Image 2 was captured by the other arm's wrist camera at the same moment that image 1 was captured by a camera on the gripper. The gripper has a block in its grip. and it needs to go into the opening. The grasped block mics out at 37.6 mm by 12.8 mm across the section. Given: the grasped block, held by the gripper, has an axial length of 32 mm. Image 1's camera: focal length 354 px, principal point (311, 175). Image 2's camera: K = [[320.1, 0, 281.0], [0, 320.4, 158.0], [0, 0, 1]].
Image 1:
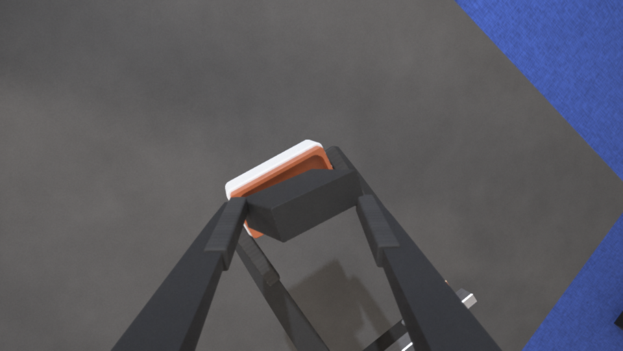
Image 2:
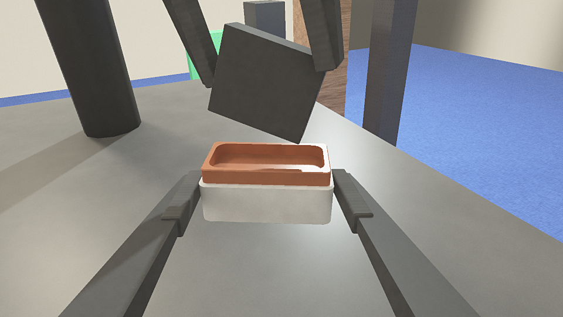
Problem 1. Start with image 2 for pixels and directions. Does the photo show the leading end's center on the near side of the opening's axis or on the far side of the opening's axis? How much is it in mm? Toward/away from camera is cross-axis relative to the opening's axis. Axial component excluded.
Far side, 4 mm

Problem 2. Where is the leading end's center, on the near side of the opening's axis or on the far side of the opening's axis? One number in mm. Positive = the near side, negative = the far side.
-4

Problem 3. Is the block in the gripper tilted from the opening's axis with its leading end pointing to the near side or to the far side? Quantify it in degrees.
Far side, 2°

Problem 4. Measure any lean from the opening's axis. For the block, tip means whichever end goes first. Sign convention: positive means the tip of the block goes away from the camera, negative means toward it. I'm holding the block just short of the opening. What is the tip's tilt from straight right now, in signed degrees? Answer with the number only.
2

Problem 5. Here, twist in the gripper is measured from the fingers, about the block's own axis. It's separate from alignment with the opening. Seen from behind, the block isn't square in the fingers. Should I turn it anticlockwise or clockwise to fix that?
clockwise
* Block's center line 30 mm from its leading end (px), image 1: (318, 203)

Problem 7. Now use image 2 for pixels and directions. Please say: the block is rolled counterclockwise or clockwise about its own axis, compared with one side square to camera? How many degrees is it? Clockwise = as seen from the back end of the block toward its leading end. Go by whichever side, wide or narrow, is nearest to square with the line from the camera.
Clockwise, 11°

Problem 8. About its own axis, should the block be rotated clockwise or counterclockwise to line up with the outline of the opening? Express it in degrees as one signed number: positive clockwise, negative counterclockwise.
-10

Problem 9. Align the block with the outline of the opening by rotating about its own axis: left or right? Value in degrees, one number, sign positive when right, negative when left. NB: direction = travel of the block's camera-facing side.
+10
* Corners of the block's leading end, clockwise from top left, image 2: (206, 110), (219, 101), (304, 132), (298, 145)
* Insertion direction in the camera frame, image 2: [0.00, 0.87, 0.49]
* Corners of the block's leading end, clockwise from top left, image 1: (238, 199), (313, 168), (321, 194), (248, 228)
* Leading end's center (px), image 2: (257, 121)
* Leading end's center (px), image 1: (282, 196)
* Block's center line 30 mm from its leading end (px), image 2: (278, 46)
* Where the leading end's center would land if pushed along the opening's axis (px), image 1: (277, 190)

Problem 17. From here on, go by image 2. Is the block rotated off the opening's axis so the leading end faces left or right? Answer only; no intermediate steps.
Left

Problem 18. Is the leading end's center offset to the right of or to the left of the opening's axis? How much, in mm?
Left, 4 mm
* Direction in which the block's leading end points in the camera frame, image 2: [-0.29, 0.83, 0.48]
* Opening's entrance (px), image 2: (267, 155)
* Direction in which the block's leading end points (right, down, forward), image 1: [-0.51, -0.03, 0.86]
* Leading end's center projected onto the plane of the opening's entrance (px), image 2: (258, 150)
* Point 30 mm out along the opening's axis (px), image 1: (304, 210)
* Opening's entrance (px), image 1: (288, 192)

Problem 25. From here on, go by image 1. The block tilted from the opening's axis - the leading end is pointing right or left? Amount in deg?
Left, 15°

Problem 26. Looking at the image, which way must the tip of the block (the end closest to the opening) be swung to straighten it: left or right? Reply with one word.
right
